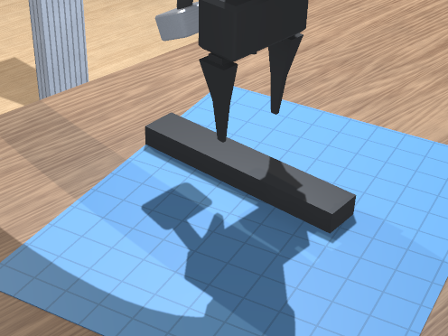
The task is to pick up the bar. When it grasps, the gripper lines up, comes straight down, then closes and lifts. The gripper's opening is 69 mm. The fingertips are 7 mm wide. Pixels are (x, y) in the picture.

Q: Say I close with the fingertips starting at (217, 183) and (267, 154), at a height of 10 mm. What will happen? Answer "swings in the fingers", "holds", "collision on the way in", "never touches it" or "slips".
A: holds
